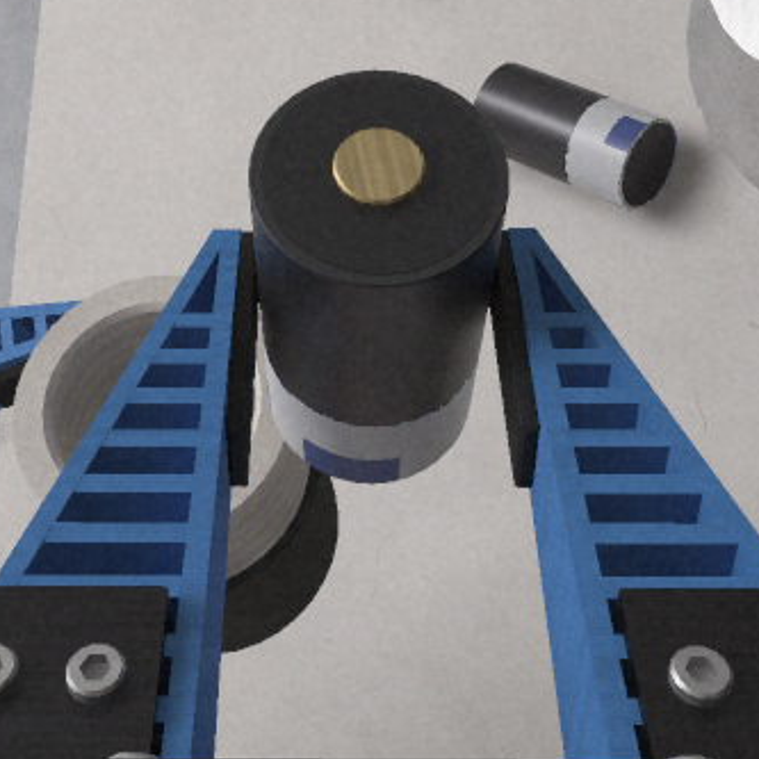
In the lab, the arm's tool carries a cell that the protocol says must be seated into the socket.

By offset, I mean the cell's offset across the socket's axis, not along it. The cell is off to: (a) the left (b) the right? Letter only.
b
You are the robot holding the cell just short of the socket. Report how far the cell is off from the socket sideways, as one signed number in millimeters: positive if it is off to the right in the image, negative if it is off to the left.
+27 mm
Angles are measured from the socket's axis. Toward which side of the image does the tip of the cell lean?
Left
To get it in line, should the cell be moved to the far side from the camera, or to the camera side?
To the far side from the camera, 10 mm.
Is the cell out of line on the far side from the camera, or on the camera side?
On the camera side, 10 mm.
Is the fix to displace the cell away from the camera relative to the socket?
Yes
